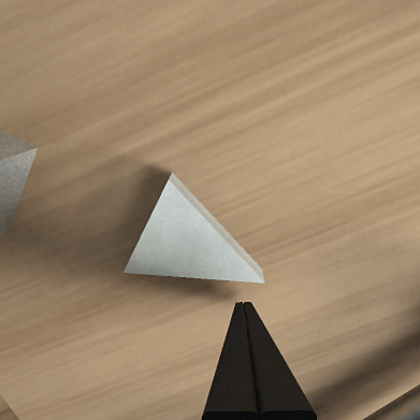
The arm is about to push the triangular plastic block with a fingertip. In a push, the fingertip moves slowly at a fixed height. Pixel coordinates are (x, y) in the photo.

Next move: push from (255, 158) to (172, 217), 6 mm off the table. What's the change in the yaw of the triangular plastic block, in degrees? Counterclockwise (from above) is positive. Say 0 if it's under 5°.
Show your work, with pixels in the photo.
In the photo, it goes mostly left.
The center of mass is at (187, 240).
The push's line passes above the center of mass.
Pushing left, above the center of mass, turns it counterclockwise.
Answer: 32
